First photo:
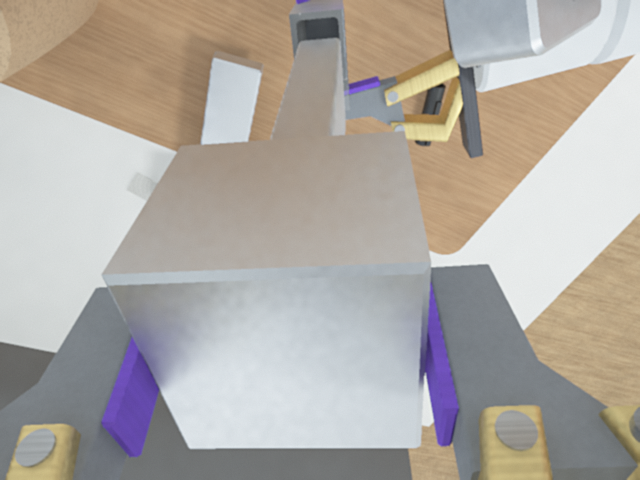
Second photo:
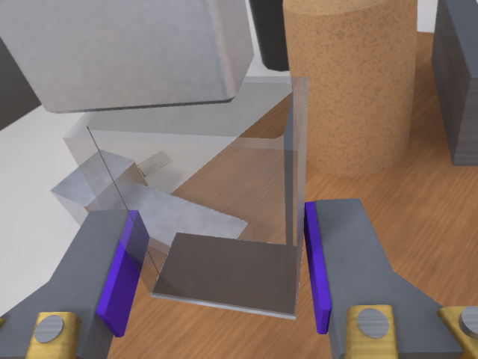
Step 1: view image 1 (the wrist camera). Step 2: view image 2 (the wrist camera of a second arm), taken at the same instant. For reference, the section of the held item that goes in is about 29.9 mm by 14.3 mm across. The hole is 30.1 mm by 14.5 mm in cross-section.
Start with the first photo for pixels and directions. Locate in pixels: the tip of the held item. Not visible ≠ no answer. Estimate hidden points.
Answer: (323,82)
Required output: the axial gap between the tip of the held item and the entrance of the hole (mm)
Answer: 3 mm
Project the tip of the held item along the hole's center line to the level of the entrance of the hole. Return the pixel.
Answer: (323,80)
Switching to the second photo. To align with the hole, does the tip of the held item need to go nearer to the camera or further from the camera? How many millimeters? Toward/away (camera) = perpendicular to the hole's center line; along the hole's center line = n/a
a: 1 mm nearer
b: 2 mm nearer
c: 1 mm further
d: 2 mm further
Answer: b
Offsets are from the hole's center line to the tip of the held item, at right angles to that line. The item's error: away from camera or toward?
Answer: Away from the camera.
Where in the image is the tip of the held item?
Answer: (152,87)
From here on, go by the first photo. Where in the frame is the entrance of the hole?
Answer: (320,64)
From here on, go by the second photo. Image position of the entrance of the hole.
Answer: (191,105)
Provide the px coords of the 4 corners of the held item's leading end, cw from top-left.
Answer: (54,114), (95,76), (249,61), (231,102)
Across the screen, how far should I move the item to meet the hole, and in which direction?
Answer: 5 mm to the right
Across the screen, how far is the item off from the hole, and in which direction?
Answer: 5 mm to the left
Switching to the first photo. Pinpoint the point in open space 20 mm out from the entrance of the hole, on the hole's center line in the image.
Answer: (319,78)
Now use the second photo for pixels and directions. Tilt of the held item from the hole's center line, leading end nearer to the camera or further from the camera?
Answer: Nearer
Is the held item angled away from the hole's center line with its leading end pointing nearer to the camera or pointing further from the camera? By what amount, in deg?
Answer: Nearer, 4.5 deg
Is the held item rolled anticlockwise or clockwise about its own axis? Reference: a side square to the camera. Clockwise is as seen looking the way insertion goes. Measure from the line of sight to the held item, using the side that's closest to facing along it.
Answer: Clockwise
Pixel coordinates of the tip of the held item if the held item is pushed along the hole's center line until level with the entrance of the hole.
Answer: (158,106)
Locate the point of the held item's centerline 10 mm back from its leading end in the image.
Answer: (126,19)
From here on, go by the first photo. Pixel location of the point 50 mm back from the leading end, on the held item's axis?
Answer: (314,146)
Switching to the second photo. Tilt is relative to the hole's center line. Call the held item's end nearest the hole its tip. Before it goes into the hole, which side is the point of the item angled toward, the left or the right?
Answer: It's angled toward the right.
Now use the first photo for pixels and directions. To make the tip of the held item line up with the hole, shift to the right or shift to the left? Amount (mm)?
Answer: Left, 1 mm
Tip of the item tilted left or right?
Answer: Right
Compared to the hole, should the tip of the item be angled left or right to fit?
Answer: Left.
